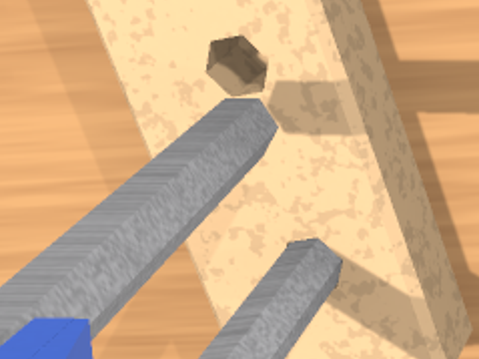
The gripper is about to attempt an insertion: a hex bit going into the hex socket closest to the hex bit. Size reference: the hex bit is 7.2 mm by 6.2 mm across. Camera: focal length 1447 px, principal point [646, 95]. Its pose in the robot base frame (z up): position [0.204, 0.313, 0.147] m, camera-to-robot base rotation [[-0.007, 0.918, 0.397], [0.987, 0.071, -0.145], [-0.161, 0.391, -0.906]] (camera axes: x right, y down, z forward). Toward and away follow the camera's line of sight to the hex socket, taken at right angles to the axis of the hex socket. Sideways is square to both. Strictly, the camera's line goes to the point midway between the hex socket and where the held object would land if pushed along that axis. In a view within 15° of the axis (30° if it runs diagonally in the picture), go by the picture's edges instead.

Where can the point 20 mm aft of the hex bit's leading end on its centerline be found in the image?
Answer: [185, 182]
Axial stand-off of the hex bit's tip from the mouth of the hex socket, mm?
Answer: 8 mm
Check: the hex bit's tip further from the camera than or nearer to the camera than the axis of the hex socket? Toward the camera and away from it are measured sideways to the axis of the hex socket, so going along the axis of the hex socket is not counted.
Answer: Nearer
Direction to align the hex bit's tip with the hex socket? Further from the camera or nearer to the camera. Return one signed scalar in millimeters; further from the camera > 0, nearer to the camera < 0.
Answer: 1
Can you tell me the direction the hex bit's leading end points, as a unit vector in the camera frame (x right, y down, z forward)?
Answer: [0.00, -0.24, 0.97]
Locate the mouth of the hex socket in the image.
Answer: [237, 66]
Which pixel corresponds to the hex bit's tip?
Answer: [245, 126]
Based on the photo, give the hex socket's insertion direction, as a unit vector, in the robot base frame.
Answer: [0.00, 0.00, -1.00]
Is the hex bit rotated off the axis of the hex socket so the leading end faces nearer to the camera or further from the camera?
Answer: Further
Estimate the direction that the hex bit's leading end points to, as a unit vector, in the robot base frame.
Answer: [0.17, -0.16, -0.97]
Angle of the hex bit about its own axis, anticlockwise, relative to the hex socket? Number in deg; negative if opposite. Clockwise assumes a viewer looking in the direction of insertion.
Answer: -14
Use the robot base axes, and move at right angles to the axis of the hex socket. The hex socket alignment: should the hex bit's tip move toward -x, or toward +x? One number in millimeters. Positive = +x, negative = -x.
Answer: -3
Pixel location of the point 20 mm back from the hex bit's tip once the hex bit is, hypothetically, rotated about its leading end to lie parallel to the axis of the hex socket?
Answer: [155, 215]
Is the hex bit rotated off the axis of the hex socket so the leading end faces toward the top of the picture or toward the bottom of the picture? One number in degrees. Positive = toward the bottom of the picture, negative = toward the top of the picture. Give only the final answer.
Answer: 1
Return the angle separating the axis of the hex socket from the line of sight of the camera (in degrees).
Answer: 33
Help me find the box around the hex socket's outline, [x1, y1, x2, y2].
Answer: [206, 35, 268, 96]
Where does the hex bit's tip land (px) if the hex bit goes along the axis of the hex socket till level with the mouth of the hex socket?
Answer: [274, 96]
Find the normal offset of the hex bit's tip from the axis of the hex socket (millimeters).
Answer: 5
